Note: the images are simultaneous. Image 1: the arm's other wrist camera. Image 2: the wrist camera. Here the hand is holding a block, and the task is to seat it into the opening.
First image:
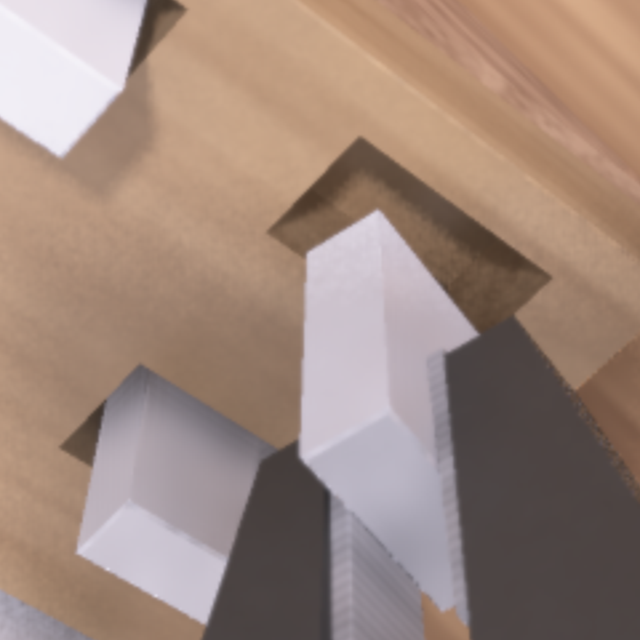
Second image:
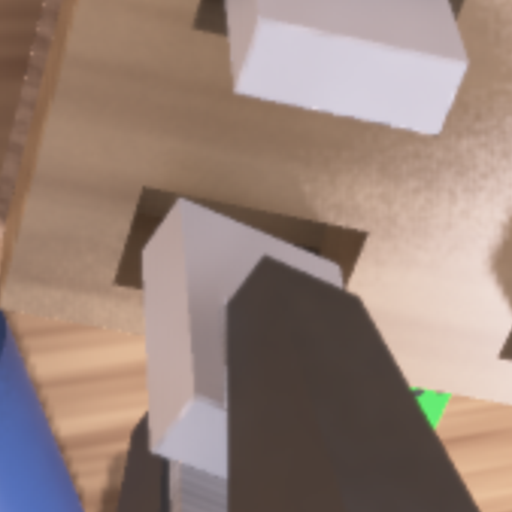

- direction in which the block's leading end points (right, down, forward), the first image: [-0.05, -0.41, 0.91]
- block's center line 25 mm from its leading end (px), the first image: (415, 501)
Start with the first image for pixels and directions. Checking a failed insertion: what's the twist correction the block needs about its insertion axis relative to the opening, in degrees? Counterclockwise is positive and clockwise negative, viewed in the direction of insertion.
15°
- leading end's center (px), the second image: (240, 256)
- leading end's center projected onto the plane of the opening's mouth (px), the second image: (239, 236)
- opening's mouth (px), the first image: (412, 255)
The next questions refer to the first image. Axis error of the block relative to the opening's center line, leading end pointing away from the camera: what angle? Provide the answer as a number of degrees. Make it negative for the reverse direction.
1
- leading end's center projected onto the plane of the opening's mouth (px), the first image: (399, 279)
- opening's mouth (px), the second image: (239, 258)
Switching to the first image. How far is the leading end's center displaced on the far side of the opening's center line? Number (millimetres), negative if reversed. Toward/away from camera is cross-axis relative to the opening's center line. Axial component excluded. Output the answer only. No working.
2.5
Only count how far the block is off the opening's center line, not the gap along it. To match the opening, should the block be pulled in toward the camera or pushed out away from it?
Pulled in
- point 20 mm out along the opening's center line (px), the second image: (251, 400)
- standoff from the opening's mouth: 3.2 mm
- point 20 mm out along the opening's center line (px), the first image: (428, 402)
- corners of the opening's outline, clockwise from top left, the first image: (359, 135), (553, 277), (459, 365), (265, 232)
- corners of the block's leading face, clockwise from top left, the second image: (179, 195), (338, 263), (298, 314), (141, 249)
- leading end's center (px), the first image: (401, 300)
